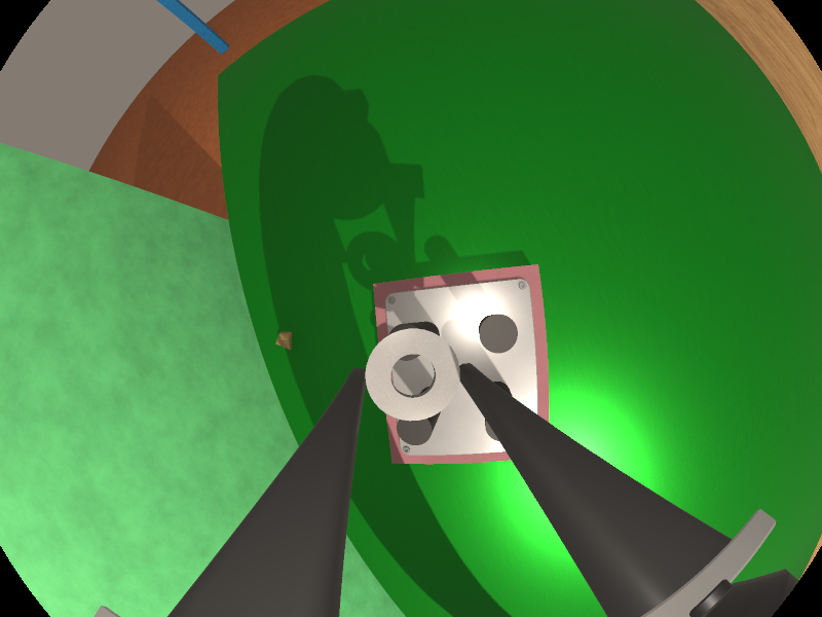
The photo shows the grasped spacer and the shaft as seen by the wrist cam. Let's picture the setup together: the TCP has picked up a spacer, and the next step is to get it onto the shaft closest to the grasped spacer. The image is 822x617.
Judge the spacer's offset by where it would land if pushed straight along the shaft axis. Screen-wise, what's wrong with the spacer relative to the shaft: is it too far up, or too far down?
It's too far down on the screen.

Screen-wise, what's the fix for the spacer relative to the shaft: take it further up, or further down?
Take it further up on the screen.

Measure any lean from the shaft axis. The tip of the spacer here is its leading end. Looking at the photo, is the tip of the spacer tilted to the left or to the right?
To the left.

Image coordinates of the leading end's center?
[412, 374]

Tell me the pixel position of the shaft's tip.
[405, 342]

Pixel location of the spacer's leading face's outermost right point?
[457, 372]

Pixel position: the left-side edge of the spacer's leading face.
[366, 374]

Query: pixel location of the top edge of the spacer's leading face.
[412, 328]

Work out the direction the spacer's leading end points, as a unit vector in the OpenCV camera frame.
[-0.08, 0.01, 1.00]

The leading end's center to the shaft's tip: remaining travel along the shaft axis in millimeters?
Unclear from nearly end-on: roughly 4 to 20 mm. A look from the side would help.

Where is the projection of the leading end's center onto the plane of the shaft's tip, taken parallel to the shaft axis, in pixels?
[417, 369]
